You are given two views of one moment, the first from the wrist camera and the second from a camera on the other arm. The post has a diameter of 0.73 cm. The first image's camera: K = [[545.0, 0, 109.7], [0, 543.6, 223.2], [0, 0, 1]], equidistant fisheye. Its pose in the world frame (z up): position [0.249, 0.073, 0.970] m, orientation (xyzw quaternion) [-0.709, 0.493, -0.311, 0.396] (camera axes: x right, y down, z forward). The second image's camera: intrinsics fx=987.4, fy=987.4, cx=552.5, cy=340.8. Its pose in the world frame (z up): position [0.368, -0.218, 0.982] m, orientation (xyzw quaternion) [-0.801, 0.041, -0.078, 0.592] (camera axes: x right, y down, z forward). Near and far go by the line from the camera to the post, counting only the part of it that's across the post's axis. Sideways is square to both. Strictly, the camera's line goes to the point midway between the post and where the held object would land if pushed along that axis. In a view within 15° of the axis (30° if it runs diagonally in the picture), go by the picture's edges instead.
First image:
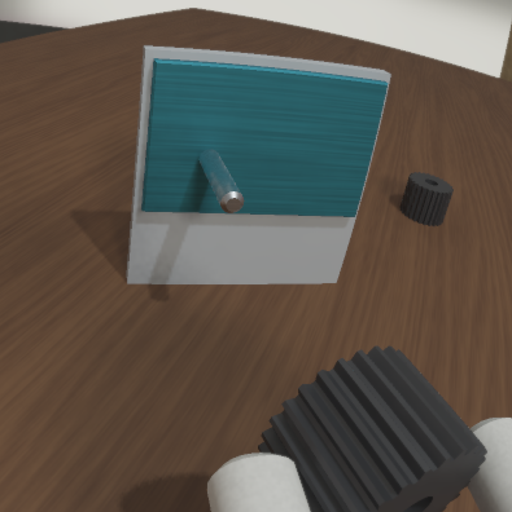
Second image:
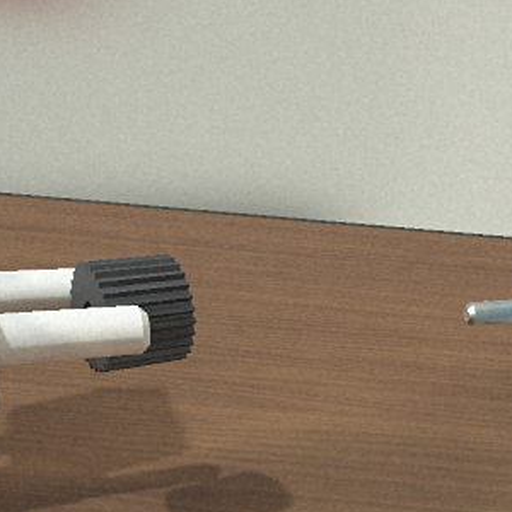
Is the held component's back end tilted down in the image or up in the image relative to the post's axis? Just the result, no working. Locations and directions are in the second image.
Down
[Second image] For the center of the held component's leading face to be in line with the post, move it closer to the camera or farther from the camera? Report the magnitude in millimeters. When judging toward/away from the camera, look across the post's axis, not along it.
1.9 mm closer
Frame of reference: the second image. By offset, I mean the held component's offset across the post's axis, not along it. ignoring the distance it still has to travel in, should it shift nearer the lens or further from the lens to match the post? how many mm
nearer the lens, 1.9 mm
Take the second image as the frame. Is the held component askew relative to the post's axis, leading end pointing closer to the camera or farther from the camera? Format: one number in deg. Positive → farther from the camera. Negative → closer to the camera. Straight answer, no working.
+12
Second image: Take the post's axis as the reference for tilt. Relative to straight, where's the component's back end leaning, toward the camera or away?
It's leaning toward the camera.
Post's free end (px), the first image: (233, 204)
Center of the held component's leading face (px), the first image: (336, 413)
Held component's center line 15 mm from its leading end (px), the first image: (385, 482)
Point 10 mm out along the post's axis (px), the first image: (241, 221)
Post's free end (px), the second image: (466, 314)
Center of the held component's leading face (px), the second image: (172, 307)
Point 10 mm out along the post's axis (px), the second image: (436, 316)
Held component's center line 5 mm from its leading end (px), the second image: (154, 309)
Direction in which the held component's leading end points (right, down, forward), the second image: [0.73, -0.15, 0.67]
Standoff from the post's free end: 86.3 mm
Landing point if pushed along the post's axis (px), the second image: (461, 288)
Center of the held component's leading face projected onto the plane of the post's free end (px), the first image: (223, 182)
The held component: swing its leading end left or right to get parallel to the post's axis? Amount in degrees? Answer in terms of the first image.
10° right
